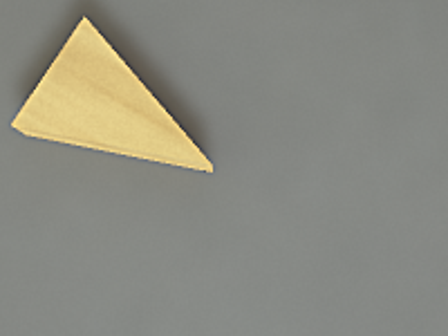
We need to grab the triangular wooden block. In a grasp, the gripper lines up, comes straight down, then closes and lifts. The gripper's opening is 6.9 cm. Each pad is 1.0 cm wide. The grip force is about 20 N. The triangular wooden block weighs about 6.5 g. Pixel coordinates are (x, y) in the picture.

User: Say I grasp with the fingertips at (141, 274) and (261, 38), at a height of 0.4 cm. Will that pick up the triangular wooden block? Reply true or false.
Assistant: true
